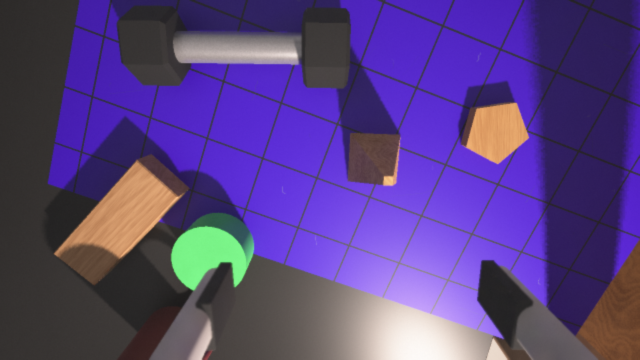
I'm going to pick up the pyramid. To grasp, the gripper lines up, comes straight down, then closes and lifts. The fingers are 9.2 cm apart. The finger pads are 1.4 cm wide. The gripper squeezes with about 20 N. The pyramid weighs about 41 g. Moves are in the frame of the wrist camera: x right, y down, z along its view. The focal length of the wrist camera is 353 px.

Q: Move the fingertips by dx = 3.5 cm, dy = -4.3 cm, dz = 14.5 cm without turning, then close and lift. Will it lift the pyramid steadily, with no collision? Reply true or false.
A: true

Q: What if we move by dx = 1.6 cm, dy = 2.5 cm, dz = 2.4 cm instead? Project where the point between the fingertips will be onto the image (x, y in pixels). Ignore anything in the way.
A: [385, 321]

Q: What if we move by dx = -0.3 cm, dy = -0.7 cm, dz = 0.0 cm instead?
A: [347, 262]

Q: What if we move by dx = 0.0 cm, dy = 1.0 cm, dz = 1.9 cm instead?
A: [351, 291]

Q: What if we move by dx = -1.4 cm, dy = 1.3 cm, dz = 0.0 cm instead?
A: [317, 316]

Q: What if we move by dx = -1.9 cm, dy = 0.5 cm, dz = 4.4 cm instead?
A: [309, 266]

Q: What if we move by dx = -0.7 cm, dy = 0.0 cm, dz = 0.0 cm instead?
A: [338, 281]

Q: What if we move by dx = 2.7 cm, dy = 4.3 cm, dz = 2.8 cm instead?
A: [407, 357]
